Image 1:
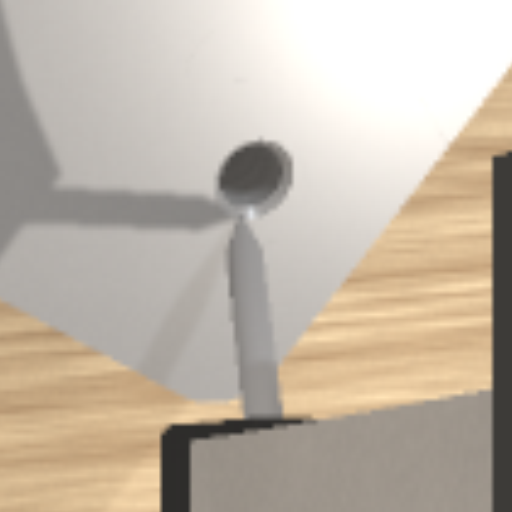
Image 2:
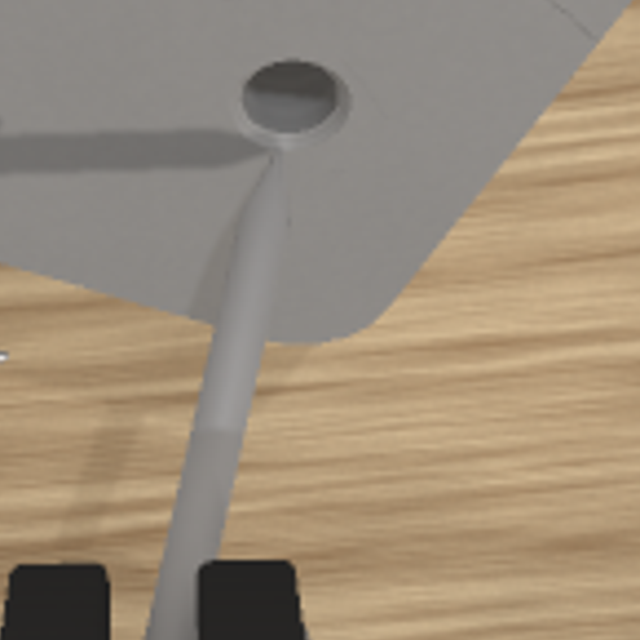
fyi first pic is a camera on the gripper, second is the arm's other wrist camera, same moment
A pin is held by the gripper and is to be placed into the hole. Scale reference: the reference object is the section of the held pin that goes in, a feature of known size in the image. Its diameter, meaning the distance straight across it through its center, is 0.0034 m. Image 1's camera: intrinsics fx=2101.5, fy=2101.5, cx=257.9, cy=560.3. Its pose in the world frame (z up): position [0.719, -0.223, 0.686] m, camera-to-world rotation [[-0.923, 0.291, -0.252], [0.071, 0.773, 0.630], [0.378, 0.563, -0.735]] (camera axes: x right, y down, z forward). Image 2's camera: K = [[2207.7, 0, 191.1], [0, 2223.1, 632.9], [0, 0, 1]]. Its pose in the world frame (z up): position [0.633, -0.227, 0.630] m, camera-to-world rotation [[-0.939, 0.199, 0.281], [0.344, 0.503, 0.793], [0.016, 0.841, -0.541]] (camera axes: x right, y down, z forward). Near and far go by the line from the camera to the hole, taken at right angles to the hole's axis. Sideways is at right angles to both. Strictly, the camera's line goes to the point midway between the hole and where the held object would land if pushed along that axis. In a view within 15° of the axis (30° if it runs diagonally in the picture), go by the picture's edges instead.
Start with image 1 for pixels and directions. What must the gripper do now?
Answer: Tilt the pin's back end 21° right, pivoting on its tip. Move the pin 3.2 mm right and 1.9 mm closer to the camera. Then push it straight in.
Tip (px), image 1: (240, 216)
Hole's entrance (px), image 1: (254, 179)
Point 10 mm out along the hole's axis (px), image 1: (296, 228)
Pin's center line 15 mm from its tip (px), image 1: (253, 329)
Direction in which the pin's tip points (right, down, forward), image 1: [-0.08, -0.76, 0.64]
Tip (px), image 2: (280, 150)
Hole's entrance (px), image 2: (290, 106)
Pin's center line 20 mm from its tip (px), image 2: (218, 430)
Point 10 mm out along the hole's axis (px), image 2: (297, 221)
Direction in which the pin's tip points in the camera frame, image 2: [0.21, -0.94, 0.26]
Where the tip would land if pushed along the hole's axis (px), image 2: (280, 147)
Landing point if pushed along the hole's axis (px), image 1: (239, 215)
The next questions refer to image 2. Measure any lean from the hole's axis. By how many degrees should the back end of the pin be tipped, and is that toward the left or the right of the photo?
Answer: 14°, toward the right.
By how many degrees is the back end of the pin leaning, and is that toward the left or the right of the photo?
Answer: 14°, toward the left.
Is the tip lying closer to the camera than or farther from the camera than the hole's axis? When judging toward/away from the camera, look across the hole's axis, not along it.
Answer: Farther
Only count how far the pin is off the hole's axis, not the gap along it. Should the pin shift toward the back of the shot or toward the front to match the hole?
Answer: Toward the front
